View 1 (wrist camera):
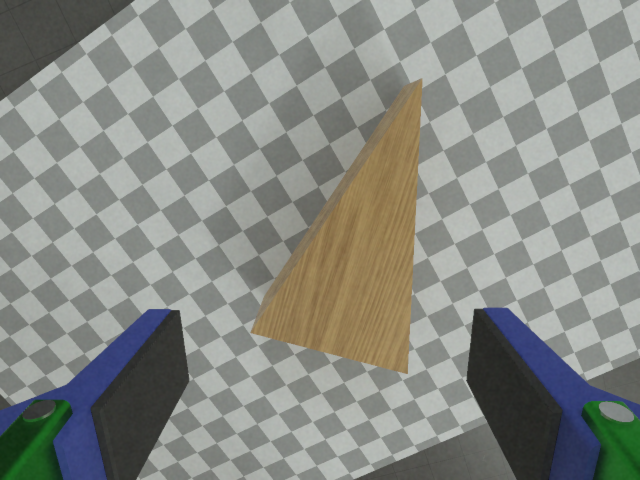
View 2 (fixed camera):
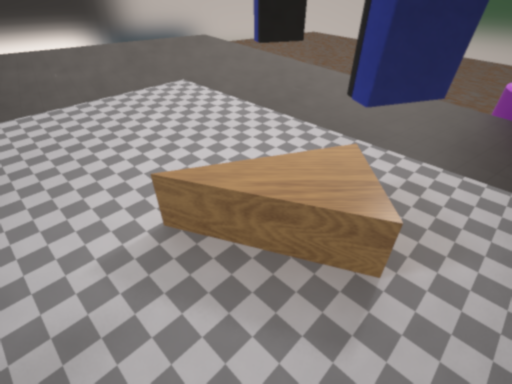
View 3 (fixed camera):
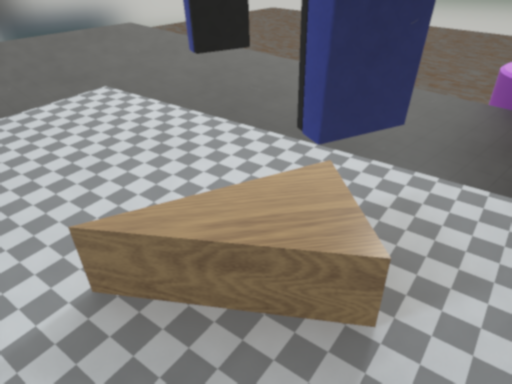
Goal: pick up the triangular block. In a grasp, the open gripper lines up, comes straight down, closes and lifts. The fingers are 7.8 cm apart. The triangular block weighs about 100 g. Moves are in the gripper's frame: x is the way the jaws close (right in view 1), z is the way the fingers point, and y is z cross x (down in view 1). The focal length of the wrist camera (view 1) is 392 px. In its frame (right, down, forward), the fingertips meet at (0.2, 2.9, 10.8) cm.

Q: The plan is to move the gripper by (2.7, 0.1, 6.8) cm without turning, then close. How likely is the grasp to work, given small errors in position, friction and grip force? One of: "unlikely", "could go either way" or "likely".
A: unlikely

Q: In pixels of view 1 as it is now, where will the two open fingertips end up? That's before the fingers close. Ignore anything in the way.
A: (300, 263) and (478, 262)

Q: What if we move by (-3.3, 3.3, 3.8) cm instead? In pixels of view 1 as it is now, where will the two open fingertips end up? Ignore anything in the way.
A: (146, 366) and (342, 366)

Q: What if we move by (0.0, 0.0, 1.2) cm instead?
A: (199, 323) and (455, 322)

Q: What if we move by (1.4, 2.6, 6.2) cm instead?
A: (273, 318) and (449, 318)

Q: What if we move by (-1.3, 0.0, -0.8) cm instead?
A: (124, 363) and (427, 363)

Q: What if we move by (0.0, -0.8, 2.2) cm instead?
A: (206, 285) and (448, 283)

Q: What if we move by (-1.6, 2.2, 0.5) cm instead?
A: (148, 399) and (402, 400)
